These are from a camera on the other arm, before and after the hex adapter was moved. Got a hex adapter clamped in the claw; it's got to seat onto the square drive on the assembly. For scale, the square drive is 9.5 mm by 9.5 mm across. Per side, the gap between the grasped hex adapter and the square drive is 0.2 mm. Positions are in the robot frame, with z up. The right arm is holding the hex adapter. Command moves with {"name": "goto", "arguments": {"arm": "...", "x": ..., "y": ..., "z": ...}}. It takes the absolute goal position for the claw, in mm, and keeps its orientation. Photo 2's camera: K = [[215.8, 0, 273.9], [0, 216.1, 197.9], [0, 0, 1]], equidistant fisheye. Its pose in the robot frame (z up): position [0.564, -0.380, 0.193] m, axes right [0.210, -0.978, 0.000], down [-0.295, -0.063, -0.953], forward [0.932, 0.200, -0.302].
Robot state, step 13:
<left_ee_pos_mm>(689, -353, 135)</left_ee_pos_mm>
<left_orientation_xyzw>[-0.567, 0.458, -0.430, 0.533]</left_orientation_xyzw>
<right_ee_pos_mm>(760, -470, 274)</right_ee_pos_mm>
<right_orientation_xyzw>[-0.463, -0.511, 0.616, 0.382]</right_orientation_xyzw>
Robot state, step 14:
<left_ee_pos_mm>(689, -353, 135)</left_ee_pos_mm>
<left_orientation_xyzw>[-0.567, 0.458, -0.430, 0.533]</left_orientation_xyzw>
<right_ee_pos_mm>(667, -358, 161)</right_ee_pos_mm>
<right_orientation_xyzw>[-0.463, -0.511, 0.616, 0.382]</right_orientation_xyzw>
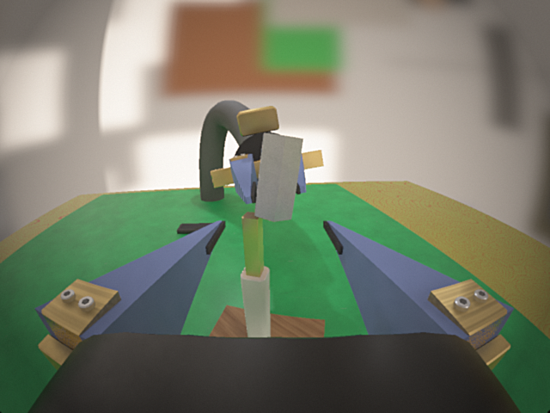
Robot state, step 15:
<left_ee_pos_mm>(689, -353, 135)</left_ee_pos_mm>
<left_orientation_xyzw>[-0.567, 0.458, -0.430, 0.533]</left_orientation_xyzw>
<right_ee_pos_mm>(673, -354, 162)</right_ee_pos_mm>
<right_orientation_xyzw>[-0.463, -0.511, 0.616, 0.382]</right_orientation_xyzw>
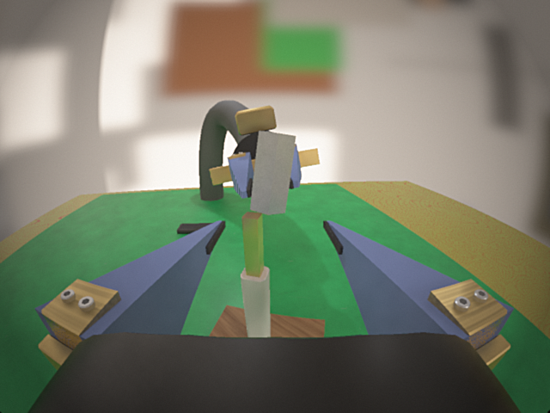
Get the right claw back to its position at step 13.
{"name": "goto", "arguments": {"arm": "right", "x": 760, "y": -470, "z": 274}}
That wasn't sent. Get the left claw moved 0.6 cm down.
{"name": "goto", "arguments": {"arm": "left", "x": 689, "y": -353, "z": 129}}
